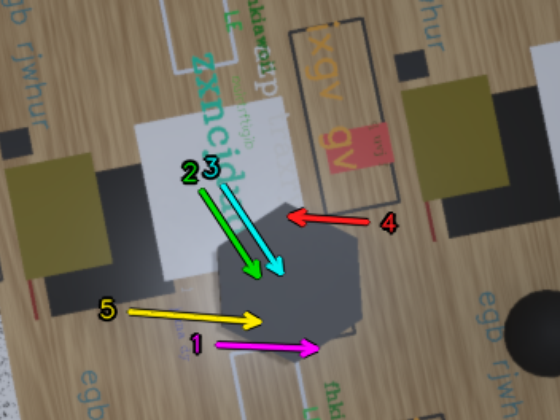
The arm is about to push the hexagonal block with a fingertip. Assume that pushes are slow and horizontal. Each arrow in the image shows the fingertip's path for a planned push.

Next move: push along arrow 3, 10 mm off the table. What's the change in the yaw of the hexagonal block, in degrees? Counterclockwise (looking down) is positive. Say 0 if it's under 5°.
0
